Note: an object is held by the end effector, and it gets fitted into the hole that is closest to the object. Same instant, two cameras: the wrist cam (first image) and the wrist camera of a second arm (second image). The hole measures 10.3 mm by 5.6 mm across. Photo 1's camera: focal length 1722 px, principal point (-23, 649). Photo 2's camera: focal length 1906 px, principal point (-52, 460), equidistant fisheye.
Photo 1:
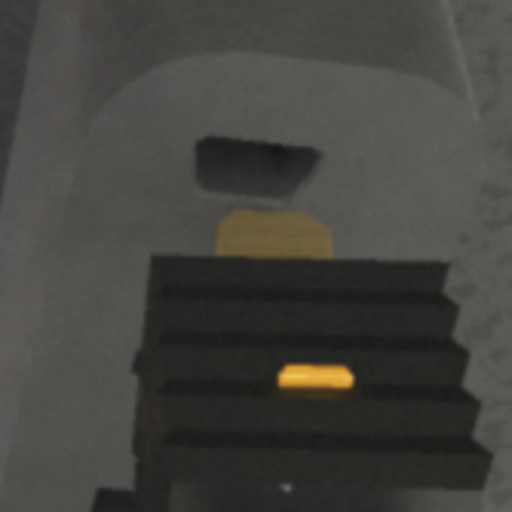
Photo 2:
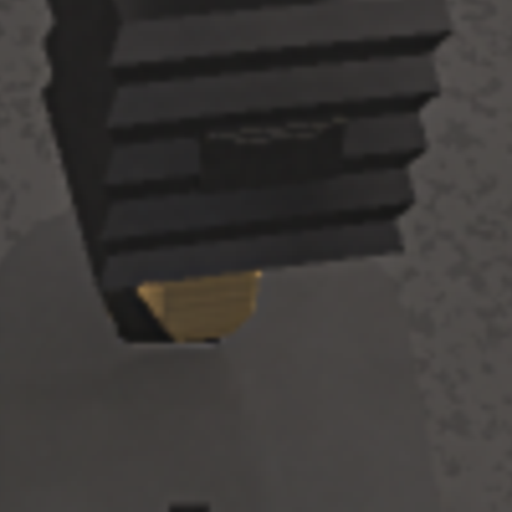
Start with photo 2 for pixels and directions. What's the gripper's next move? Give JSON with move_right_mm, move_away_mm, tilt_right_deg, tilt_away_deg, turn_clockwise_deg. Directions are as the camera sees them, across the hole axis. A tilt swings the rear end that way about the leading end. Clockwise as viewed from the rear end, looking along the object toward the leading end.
{"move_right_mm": -2.5, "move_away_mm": 2.6, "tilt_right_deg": 4, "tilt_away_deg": -3, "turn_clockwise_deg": 8}
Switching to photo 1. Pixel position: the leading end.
(266, 226)
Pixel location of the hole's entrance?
(252, 172)
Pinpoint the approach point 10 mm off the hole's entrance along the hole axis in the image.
(264, 255)
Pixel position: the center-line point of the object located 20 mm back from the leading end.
(284, 389)
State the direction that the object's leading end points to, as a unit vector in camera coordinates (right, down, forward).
[0.04, -0.77, 0.63]
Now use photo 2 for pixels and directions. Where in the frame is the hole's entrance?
(169, 311)
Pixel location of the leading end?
(200, 324)
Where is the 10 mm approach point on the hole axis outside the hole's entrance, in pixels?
(185, 231)
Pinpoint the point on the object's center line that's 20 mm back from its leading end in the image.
(221, 137)
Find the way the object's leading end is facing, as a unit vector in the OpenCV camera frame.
[0.02, 0.59, 0.81]
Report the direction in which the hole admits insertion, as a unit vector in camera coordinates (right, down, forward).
[-0.03, 0.53, 0.84]
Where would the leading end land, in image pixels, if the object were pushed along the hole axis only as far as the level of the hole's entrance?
(195, 344)
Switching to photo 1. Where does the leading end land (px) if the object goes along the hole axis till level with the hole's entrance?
(262, 205)
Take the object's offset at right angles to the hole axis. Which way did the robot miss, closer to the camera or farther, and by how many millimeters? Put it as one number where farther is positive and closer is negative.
+3.6 mm
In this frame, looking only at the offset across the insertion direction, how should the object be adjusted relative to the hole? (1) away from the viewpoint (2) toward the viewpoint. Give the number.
2
